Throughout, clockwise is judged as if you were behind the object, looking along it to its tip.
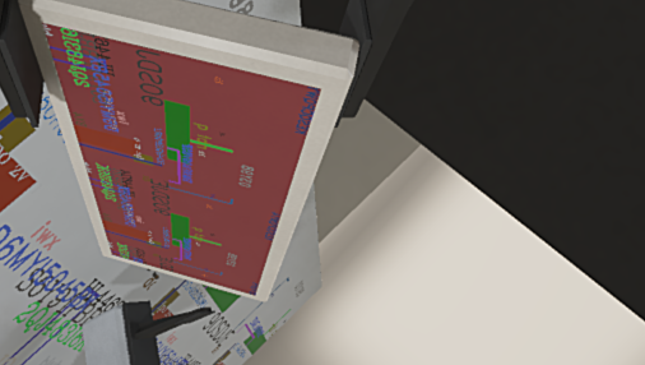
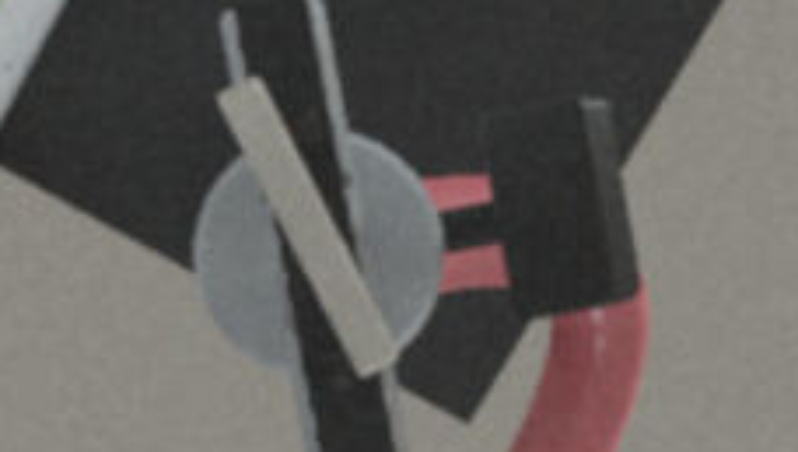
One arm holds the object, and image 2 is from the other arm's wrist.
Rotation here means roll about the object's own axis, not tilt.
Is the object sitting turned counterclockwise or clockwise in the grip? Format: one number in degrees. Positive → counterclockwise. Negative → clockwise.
-16
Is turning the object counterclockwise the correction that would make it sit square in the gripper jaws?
Yes
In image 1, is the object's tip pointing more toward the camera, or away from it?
Away
